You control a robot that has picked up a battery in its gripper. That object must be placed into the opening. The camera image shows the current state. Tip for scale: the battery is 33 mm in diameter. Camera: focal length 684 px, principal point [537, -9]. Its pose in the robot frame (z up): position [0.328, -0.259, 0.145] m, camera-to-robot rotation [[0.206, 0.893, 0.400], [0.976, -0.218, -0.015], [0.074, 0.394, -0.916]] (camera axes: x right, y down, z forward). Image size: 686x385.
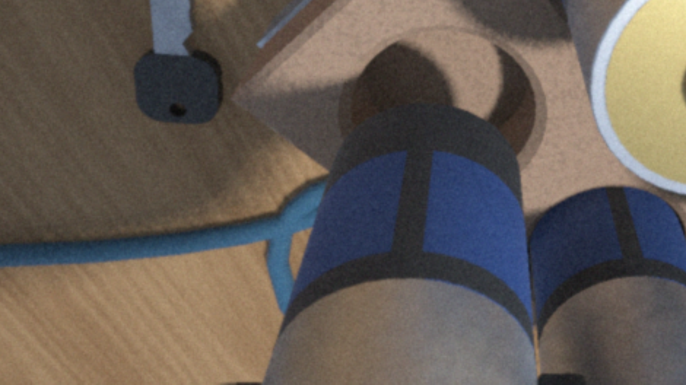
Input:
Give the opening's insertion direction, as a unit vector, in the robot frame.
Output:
[0.00, 0.00, -1.00]
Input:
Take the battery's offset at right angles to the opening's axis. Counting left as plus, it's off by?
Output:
1.9 mm
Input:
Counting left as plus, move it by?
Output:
-1.9 mm
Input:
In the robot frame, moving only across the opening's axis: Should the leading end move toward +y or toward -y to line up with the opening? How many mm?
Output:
3.9 mm +y
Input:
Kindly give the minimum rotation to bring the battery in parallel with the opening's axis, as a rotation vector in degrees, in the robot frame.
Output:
[0, 0, 0]
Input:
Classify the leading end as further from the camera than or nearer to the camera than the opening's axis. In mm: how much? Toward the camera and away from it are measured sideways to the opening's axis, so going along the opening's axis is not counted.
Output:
6.3 mm further
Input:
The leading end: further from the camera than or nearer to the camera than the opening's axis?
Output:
further
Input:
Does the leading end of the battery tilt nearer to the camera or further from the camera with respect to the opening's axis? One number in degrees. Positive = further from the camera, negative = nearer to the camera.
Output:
0
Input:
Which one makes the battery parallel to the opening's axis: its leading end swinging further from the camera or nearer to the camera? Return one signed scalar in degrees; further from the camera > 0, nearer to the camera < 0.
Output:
0
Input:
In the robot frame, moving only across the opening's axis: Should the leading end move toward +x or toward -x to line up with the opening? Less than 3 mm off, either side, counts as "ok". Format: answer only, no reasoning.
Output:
-x
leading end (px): [427, 181]
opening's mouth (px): [444, 118]
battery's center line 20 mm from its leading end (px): [417, 268]
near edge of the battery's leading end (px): [434, 102]
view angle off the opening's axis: 34°
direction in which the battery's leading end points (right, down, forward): [-0.07, -0.39, 0.92]
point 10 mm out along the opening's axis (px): [441, 151]
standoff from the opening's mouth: 10.6 mm
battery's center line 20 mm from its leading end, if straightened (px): [417, 268]
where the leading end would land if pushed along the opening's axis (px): [431, 145]
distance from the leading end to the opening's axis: 6.5 mm
